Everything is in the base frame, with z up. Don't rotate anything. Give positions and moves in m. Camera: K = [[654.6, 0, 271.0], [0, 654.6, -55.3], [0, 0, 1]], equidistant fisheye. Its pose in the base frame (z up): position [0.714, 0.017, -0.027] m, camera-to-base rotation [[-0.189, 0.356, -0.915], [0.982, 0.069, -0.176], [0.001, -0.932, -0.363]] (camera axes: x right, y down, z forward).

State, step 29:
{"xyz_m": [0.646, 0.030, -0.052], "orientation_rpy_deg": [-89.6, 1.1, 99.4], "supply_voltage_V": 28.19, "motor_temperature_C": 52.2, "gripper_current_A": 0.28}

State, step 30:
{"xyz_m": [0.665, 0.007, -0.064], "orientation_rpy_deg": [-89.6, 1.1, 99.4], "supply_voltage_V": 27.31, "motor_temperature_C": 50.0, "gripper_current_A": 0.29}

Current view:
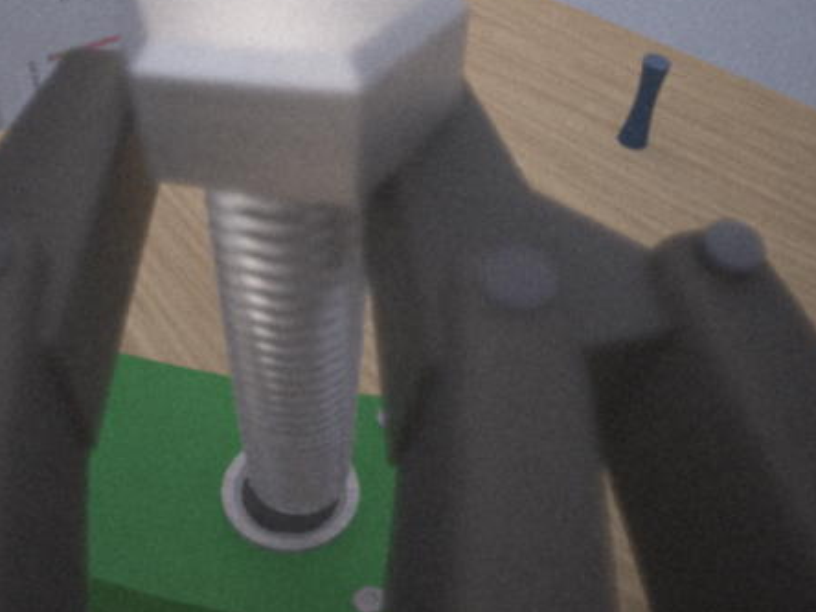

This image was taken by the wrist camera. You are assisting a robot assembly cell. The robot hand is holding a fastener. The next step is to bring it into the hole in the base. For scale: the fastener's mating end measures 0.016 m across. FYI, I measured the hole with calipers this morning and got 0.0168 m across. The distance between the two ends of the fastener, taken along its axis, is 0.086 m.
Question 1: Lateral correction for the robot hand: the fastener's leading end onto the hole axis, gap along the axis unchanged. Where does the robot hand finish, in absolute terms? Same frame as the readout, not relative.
[0.665, 0.006, -0.064]
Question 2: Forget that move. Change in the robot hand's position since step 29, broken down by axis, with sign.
[0.019, -0.023, -0.012]
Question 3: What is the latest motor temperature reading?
50.0 C
